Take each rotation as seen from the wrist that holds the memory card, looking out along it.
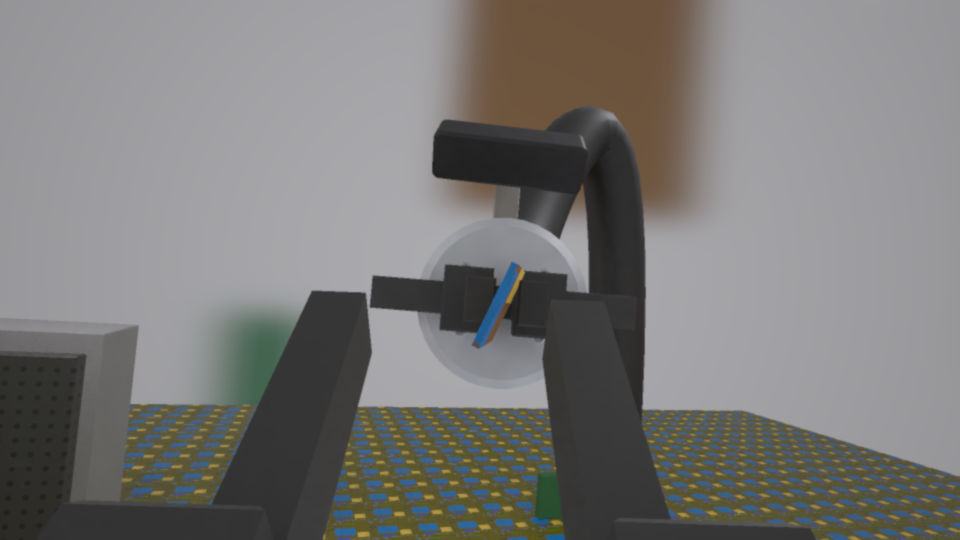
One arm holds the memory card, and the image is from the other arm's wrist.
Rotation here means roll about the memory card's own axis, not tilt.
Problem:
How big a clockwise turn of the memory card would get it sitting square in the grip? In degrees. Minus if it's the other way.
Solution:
21
